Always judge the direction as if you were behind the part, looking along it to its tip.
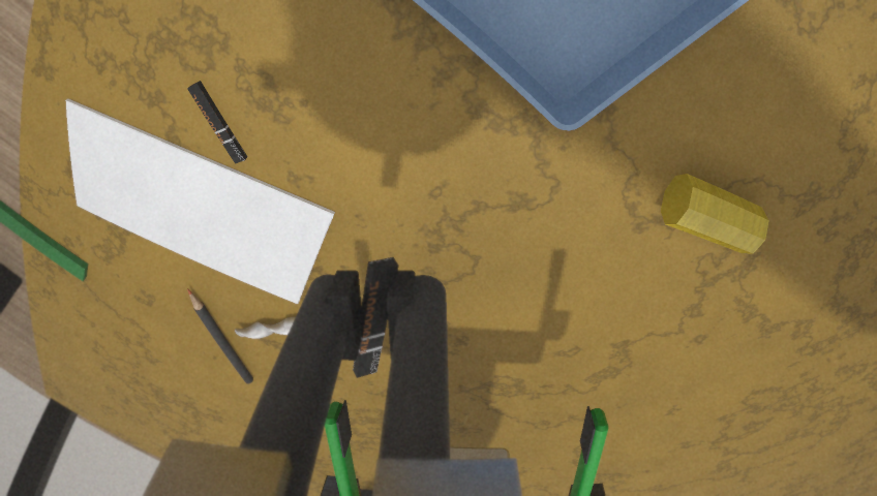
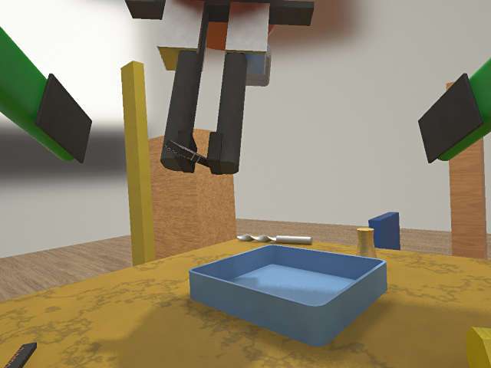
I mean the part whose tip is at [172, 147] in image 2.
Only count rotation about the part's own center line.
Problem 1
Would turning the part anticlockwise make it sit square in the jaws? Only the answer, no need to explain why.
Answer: No
